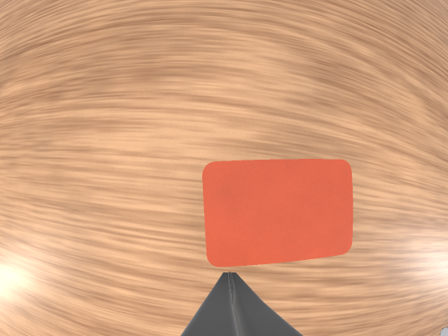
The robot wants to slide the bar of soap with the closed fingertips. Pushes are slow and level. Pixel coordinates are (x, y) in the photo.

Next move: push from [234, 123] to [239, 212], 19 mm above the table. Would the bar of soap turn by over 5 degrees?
Yes
